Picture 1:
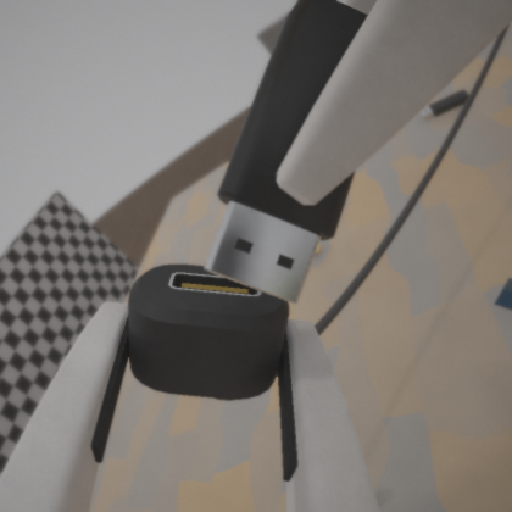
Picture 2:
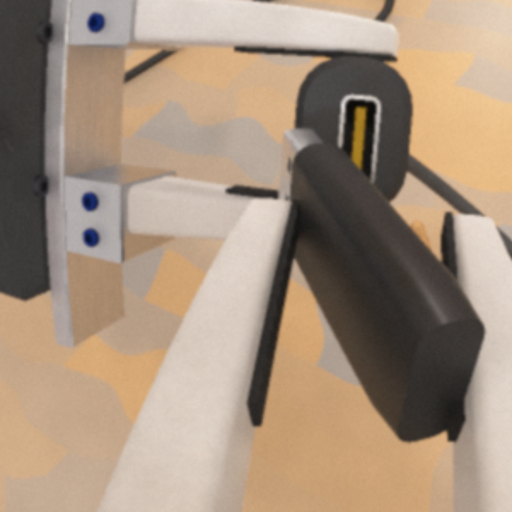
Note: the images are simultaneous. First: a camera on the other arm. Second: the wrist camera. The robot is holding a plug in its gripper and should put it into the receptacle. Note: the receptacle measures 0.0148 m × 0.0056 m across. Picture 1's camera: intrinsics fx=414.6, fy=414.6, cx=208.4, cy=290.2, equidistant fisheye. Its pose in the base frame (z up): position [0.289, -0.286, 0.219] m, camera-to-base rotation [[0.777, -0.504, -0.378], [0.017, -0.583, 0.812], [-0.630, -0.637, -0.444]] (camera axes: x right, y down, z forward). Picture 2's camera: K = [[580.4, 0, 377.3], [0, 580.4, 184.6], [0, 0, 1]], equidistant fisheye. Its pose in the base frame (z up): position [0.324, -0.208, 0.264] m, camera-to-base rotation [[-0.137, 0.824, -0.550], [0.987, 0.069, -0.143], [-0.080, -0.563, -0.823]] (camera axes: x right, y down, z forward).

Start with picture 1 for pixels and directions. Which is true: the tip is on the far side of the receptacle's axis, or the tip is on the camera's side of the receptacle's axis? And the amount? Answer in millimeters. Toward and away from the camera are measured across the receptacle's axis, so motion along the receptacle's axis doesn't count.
9.5 mm to the camera's side
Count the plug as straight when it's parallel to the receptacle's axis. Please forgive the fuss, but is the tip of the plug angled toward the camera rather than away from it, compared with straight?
Yes
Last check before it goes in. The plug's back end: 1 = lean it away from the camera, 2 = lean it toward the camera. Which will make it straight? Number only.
2
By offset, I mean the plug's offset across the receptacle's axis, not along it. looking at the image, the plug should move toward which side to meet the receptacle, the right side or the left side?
the left side
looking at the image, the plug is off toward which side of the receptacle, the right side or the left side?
the right side
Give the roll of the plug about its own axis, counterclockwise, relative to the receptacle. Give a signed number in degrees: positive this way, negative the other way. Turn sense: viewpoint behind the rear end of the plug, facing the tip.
0
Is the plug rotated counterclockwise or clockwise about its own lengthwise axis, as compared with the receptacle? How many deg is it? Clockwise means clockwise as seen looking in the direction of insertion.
0 deg
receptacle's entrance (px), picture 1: (215, 284)
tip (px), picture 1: (249, 286)
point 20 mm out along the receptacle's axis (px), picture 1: (226, 170)
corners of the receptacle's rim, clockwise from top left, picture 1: (175, 273), (256, 281), (258, 295), (171, 287)
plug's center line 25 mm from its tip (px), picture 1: (303, 136)
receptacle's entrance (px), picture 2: (358, 141)
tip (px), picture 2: (295, 169)
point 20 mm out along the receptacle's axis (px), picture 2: (351, 156)
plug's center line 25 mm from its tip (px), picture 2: (347, 249)
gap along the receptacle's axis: 5.0 mm
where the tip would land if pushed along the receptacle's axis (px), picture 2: (299, 165)
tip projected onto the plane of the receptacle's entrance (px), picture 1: (245, 315)
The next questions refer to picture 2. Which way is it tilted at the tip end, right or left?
left
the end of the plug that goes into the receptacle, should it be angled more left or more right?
right
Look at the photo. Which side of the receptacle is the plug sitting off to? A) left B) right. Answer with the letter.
A
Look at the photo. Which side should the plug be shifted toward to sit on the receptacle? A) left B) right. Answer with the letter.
B
